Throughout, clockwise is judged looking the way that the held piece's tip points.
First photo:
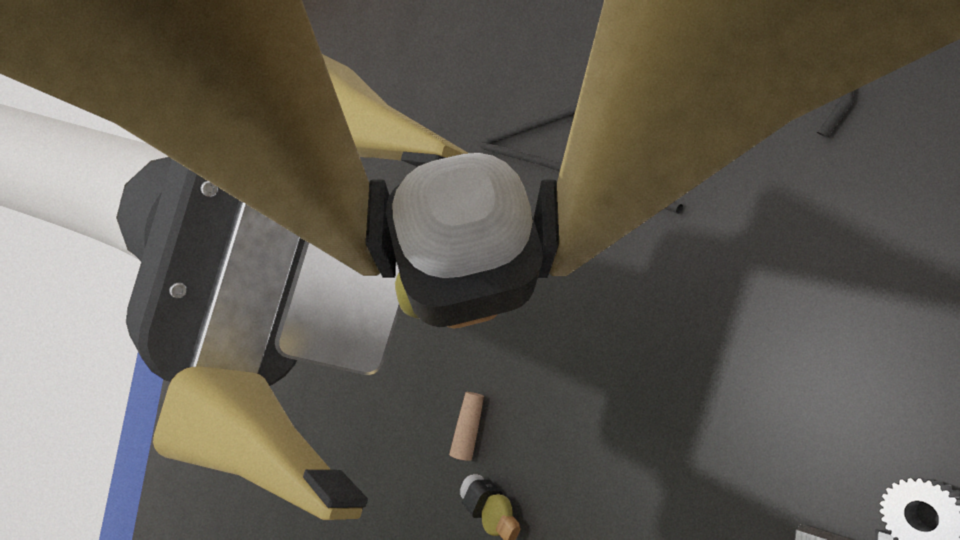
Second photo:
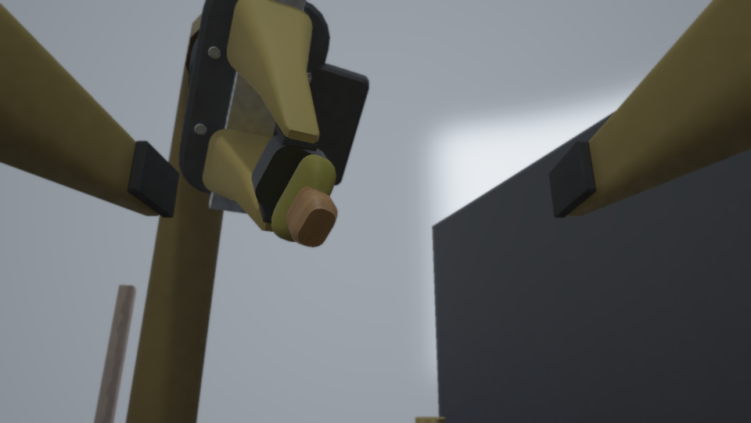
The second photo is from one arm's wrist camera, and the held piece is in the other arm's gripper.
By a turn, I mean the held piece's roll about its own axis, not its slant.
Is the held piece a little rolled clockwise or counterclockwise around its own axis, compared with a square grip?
Counterclockwise
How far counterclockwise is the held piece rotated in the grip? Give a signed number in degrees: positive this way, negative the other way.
14.4
